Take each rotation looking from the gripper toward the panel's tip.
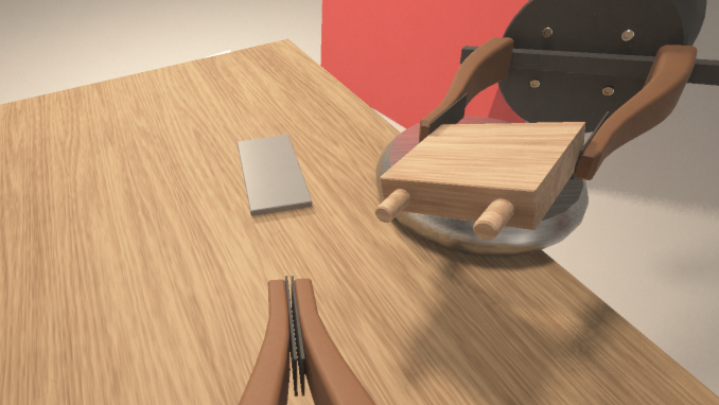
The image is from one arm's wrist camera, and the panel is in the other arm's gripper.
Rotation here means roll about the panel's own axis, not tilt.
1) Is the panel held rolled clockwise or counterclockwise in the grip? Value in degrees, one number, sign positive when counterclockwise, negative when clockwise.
-12
